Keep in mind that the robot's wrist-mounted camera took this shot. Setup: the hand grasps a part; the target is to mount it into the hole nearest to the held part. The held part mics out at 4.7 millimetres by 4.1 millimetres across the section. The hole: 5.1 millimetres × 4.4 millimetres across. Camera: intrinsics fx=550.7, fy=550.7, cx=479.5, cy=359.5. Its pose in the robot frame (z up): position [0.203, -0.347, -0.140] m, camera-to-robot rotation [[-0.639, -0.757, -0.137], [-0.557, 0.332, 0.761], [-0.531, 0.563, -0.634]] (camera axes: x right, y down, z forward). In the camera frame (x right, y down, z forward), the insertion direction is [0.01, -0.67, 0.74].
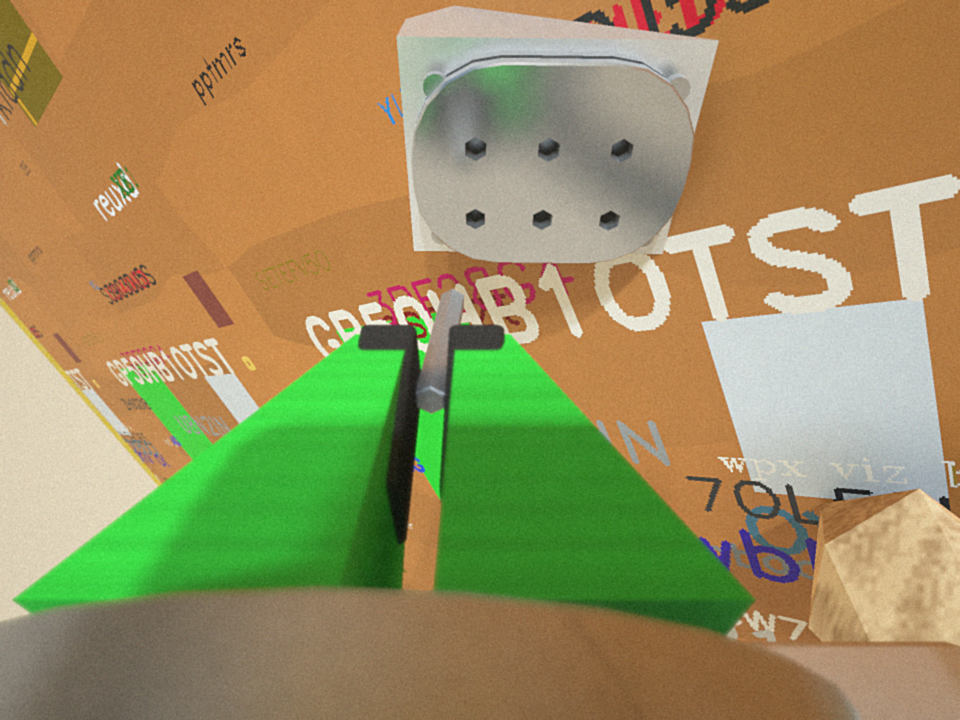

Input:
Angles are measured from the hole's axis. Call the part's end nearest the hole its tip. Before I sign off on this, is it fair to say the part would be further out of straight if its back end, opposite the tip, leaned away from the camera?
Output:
No

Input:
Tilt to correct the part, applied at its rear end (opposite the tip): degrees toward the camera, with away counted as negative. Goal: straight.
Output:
-10°

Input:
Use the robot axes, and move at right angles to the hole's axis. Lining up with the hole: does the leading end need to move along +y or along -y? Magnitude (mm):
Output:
-y, 2 mm

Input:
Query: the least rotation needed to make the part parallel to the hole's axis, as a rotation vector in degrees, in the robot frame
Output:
[-5, -8, -5]

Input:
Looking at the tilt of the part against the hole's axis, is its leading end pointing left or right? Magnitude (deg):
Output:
right, 3 degrees

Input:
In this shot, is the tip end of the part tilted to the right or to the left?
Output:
It's tilted to the right.
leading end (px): (452, 299)
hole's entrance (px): (475, 219)
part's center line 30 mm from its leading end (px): (432, 392)
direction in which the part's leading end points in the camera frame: [0.05, -0.52, 0.85]
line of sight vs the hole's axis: 28 degrees
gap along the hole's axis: 31 mm
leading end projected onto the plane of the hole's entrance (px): (459, 219)
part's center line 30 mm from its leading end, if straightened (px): (443, 420)
